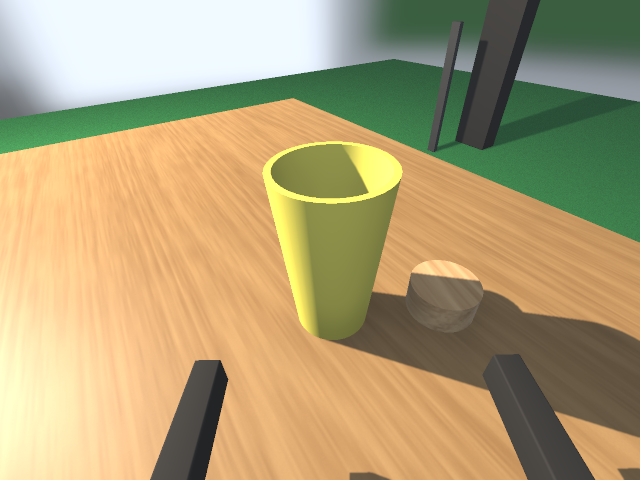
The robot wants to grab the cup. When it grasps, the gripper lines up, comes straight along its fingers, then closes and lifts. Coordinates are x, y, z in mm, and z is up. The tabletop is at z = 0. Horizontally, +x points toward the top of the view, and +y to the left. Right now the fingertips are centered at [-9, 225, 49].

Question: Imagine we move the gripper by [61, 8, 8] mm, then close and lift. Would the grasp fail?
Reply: No.

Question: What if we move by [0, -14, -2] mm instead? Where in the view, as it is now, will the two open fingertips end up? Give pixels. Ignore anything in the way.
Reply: [261, 372] and [522, 367]

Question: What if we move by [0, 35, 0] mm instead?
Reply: [136, 371] and [397, 366]

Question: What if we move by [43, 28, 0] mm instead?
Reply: [189, 288] and [393, 284]

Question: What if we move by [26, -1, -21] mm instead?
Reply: [249, 343] and [454, 339]

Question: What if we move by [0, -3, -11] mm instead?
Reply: [238, 384] and [487, 380]

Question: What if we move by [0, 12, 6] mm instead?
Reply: [190, 362] and [461, 357]

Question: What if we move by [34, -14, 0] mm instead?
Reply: [272, 301] and [488, 297]
